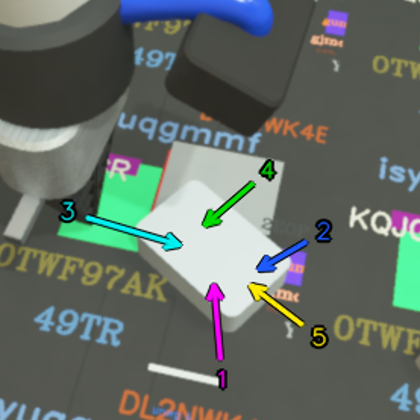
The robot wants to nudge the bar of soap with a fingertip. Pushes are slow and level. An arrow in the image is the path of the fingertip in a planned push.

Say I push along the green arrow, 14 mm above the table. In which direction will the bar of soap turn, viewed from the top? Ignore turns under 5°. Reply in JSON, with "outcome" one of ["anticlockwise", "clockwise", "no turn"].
{"outcome": "anticlockwise"}
